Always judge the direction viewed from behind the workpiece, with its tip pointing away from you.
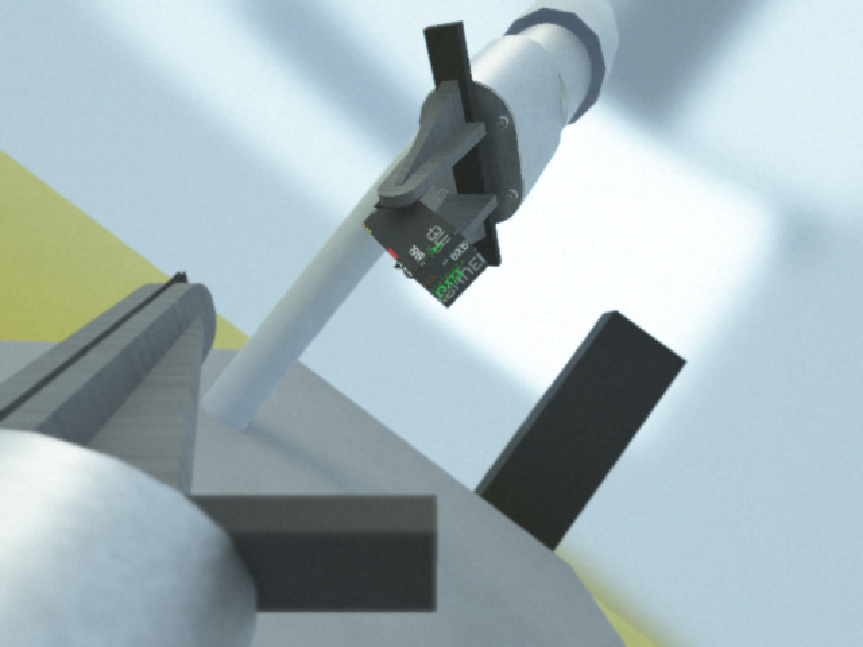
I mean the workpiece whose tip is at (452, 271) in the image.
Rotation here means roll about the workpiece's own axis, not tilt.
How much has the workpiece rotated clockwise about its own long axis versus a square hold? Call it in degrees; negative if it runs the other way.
25.4
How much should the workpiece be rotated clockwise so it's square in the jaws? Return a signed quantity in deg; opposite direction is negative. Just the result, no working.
-25.4
